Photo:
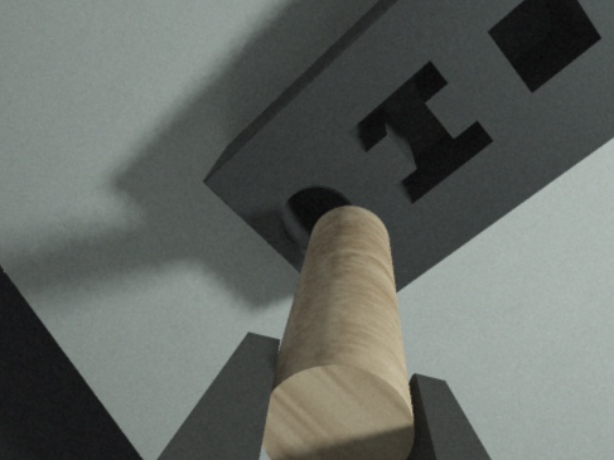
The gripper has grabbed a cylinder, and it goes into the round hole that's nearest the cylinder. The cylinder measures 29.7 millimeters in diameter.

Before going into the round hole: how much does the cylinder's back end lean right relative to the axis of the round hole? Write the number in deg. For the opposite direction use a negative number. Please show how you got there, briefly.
Tip at (349, 243)
50 mm back along its center line: (345, 300)
If it were straight, that would be at (348, 320)
The difference has a component of 4.7 px left
At about 3.39 px/mm, that's 4.7 / 3.39 = 1.4 mm
Its back end leans asin(1.4 / 50) = 2° that way, so its tip points right
Answer: -2
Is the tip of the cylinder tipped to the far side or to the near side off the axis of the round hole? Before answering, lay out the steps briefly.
If it were straight, the cylinder would be seen about 27° from end-on
It's seen about 19° from end-on
Its back end leans 27 - 19 = 8° to the near side, so its tip points to the far side
Answer: Far side
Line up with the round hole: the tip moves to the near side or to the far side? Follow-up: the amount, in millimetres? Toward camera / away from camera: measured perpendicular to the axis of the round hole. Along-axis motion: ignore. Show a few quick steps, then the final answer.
Tip at (349, 243), round hole at (316, 222)
Gap along the axis ≈ 23.9 mm
Pushed straight in, it lands at (350, 217)
Its miss has a component of 7.5 px to the near side
Scale that way ≈ 2.17 px/mm
Offset = 7.5 / 2.17 = 3.5 mm
Answer: Far side, 3.5 mm
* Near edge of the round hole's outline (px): (318, 188)
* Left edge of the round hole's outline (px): (280, 219)
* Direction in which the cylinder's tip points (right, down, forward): [0.04, -0.35, 0.94]
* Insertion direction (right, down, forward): [0.03, -0.47, 0.88]
